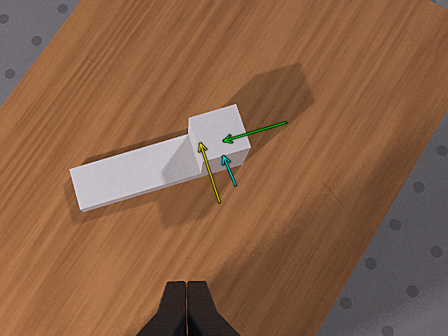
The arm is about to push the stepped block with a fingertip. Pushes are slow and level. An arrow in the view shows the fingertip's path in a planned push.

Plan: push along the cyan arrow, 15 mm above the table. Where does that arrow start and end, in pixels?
From [235, 185] to [223, 156]

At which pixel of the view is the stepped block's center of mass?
[182, 155]

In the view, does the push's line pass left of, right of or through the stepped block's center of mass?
Right of it

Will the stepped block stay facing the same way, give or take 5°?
No.
